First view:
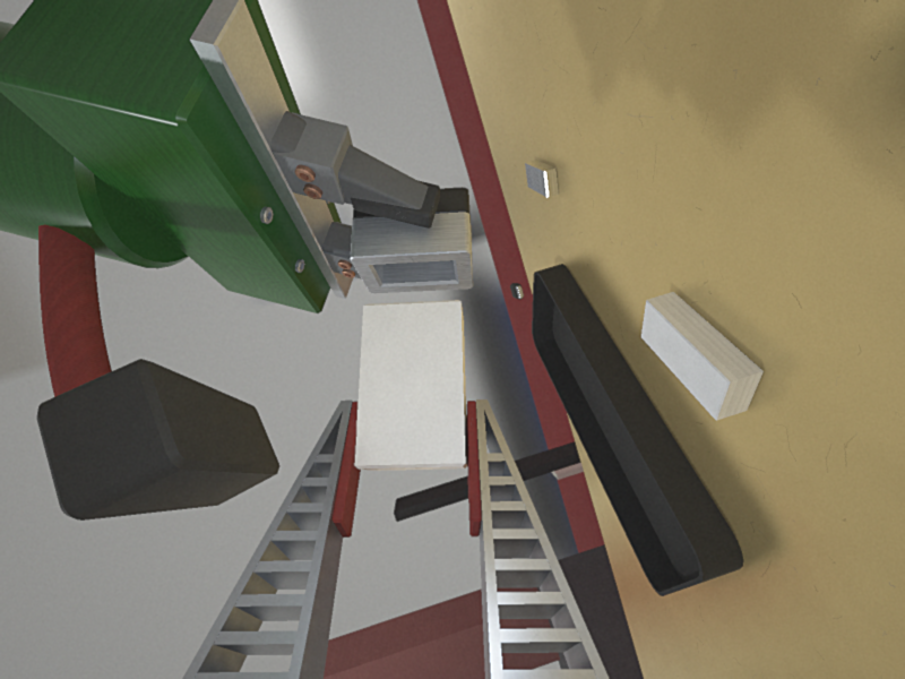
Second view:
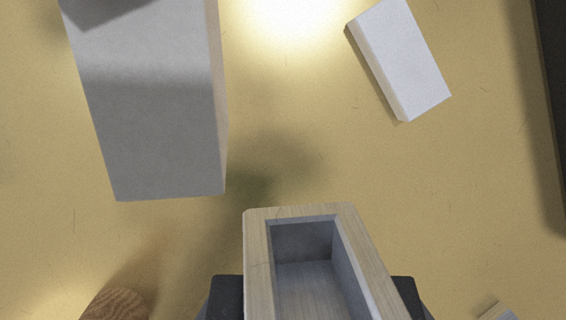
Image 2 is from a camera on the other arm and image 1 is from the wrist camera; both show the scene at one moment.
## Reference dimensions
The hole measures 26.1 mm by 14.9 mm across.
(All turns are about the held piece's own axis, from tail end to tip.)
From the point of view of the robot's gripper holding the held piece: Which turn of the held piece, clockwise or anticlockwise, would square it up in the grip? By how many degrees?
Clockwise, 4°

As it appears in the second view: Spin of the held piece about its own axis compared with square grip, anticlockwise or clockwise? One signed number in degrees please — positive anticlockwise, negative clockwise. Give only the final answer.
4

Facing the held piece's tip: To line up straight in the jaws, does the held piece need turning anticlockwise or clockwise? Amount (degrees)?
Anticlockwise, 4°

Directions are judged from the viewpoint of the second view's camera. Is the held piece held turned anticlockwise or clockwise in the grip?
Anticlockwise
